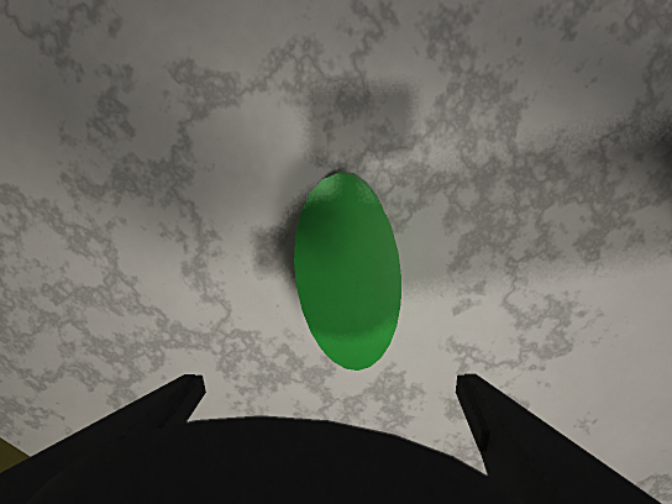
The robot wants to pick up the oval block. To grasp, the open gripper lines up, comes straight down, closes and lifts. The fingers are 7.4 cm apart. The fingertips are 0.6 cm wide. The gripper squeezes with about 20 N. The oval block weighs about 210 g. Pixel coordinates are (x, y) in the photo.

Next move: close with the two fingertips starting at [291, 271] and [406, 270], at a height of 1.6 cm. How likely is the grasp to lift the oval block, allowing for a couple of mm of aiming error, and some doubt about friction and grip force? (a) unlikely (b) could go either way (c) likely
c
